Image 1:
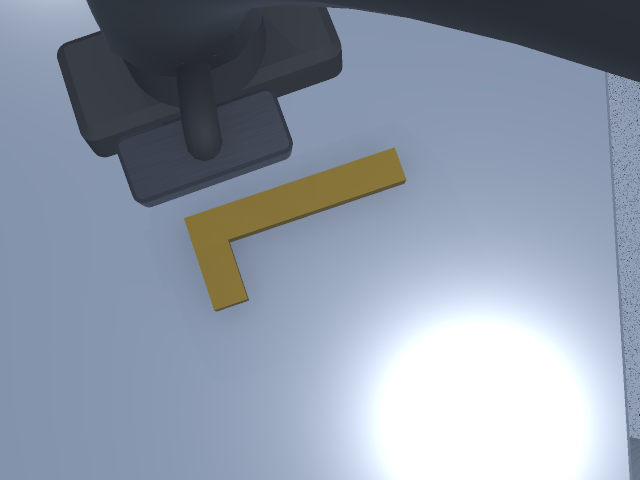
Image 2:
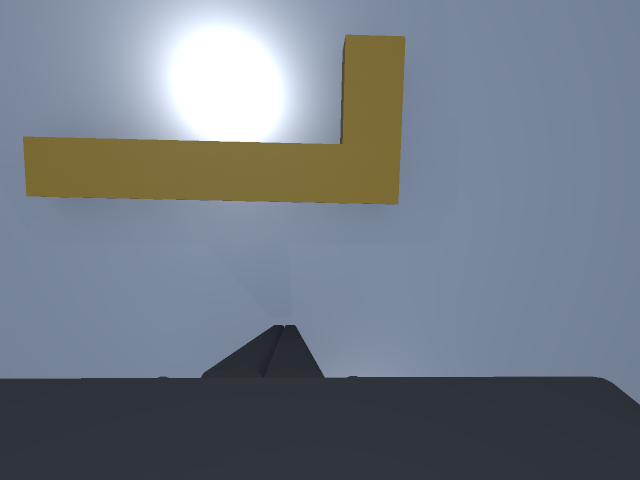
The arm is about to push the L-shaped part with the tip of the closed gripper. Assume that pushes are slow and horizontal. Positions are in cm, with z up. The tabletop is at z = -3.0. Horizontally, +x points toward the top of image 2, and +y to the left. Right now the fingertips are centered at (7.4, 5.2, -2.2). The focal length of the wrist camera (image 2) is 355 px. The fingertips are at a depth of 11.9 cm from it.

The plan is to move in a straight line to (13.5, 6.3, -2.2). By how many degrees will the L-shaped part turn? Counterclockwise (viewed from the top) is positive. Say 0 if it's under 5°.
0
